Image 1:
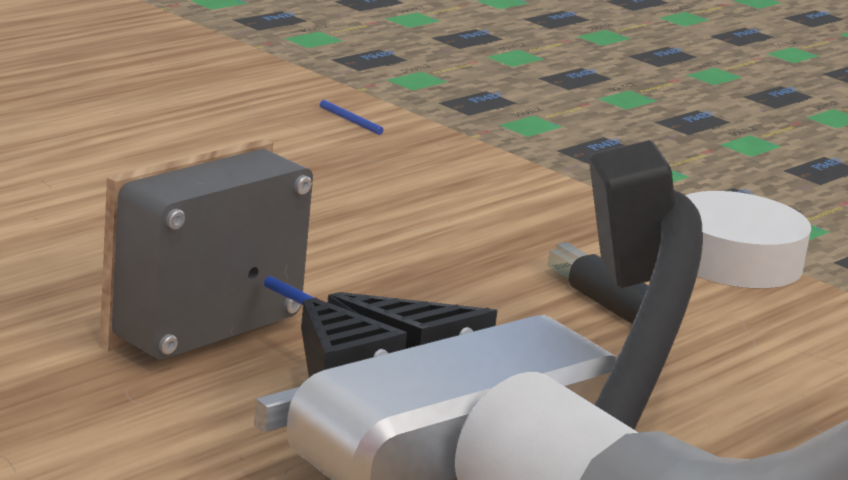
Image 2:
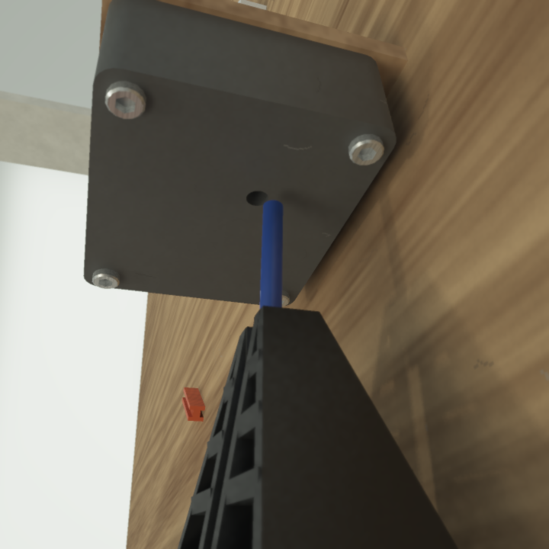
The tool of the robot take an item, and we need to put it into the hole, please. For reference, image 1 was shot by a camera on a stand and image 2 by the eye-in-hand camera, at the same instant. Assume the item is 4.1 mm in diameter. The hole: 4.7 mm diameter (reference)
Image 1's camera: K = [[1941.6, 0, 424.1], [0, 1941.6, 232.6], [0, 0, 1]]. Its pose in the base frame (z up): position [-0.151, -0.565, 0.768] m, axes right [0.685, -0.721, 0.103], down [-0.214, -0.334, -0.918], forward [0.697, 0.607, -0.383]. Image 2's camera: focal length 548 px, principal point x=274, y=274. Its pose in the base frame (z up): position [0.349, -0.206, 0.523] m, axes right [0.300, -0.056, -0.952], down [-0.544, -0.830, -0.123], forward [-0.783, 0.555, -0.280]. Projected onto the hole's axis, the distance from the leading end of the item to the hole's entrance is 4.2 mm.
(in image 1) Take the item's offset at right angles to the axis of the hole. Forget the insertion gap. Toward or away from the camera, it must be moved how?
Toward the camera
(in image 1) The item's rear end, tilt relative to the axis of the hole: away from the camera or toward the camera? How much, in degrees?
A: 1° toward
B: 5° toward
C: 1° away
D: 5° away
B
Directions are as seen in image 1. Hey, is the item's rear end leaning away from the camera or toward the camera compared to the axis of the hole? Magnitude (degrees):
Toward, 5°
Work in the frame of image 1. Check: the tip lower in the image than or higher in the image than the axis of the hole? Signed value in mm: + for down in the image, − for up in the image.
+0.2
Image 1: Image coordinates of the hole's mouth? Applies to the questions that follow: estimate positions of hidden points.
x=253, y=273
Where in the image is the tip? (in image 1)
x=268, y=281
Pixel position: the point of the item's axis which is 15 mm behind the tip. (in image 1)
x=296, y=295
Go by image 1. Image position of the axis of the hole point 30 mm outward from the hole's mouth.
x=314, y=304
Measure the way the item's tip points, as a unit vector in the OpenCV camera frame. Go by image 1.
[-0.69, -0.29, 0.67]
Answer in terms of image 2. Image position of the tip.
x=273, y=205
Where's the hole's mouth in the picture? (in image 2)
x=257, y=198
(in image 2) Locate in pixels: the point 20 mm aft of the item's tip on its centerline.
x=271, y=290
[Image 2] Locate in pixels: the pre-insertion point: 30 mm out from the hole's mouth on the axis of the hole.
x=263, y=323
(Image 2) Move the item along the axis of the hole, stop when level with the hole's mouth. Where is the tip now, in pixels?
x=272, y=190
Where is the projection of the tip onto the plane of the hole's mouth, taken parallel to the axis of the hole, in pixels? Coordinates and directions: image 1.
x=259, y=277
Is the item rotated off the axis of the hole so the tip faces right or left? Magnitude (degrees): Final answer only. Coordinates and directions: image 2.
Right, 4°
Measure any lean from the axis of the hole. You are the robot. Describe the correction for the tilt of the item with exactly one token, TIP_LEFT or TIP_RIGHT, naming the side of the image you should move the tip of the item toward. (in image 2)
TIP_LEFT
